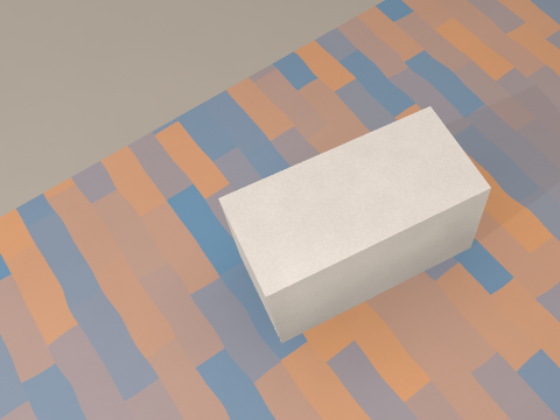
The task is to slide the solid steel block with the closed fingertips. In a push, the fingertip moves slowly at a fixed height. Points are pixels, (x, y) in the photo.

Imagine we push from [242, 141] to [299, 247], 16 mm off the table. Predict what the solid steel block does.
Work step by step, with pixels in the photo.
In the photo, it goes mostly down.
The center of mass is at [355, 225]. Projected to the push's height, it's at [355, 233].
The push's line passes left of the center of mass.
Pushing down, left of the center of mass, turns it counterclockwise.
Answer: It slides, and turns counterclockwise by about 25° (seen from above).
